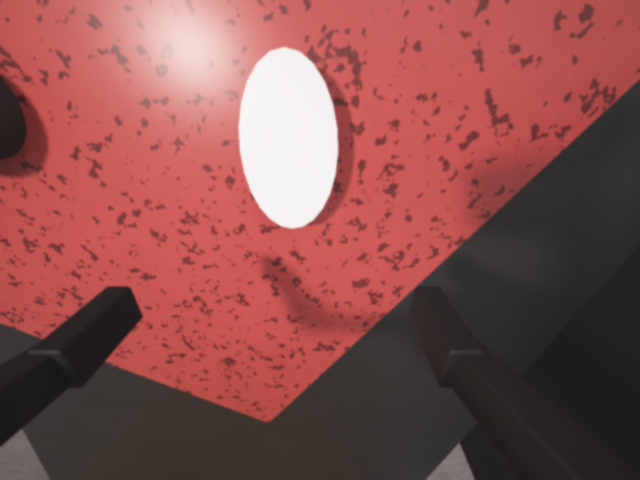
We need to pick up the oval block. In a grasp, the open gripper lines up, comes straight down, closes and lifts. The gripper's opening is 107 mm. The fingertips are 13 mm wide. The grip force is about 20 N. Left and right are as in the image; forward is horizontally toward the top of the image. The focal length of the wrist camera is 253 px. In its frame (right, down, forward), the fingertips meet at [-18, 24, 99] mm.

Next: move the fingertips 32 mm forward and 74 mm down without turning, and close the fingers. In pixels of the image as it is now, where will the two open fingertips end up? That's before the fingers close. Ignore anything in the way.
[200, 176] and [380, 176]

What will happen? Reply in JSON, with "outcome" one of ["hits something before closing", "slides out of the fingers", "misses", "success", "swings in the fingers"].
{"outcome": "success"}

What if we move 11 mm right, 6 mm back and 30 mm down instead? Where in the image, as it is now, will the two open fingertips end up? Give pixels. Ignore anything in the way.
[201, 272] and [411, 271]

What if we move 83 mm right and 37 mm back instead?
[346, 366] and [580, 366]
